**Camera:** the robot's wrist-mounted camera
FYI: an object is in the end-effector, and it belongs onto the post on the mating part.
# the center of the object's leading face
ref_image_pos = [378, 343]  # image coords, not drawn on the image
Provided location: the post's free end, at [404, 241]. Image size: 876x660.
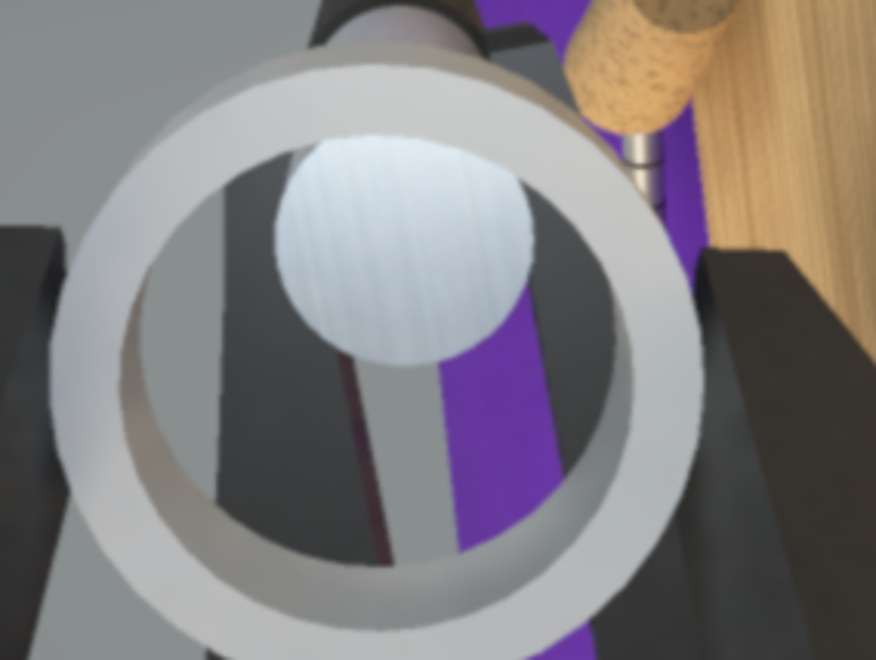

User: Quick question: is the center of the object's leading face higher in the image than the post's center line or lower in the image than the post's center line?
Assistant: Lower

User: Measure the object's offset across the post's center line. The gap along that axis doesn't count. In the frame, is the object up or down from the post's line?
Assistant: It's down from the line in the frame.

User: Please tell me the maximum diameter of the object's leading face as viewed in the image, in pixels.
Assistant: 603 px

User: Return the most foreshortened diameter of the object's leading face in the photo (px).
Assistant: 580 px

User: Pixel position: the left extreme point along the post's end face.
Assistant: [275, 241]

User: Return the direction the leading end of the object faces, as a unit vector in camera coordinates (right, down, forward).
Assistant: [0.00, -0.27, 0.96]

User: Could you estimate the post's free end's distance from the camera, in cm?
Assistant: 11.7 cm

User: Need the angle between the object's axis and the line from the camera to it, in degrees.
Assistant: 14.8°

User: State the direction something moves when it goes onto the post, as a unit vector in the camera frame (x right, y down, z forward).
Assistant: [0.00, -0.27, 0.96]

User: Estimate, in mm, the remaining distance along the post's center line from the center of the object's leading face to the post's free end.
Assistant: Hard to tell when looking along the axis: roughly 0 to 10 mm. A look from the side would help.

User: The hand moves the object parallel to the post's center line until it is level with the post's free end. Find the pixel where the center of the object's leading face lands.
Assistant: [378, 339]

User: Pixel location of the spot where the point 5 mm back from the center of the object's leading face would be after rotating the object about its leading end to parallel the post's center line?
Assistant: [377, 368]
